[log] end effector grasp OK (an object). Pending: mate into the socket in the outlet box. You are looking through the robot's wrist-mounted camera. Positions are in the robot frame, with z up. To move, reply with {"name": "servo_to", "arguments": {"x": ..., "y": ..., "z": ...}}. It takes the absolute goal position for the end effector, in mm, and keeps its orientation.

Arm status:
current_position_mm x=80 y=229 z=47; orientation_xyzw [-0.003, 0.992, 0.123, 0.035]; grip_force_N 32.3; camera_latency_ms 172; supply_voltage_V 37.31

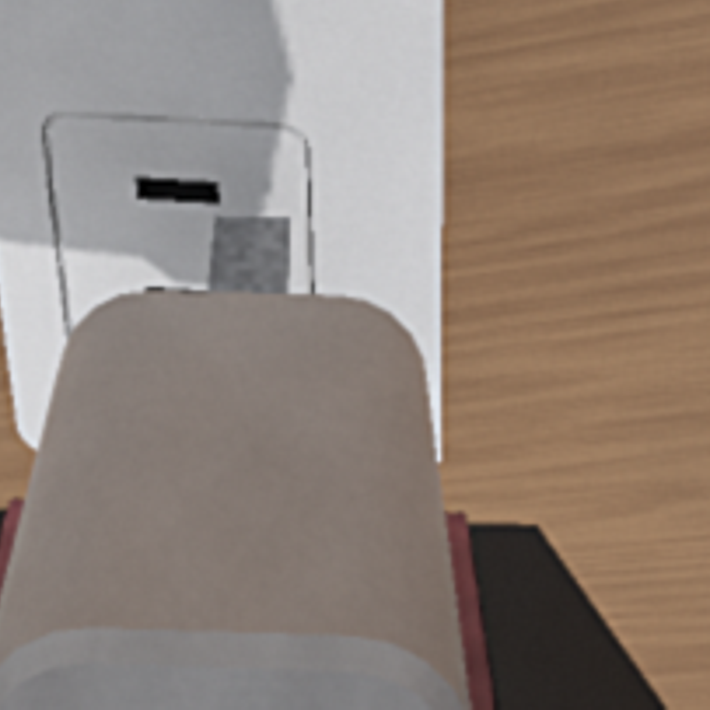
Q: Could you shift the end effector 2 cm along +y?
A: {"name": "servo_to", "arguments": {"x": 80, "y": 249, "z": 47}}
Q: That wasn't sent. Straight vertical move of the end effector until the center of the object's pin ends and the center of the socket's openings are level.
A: {"name": "servo_to", "arguments": {"x": 80, "y": 229, "z": 43}}
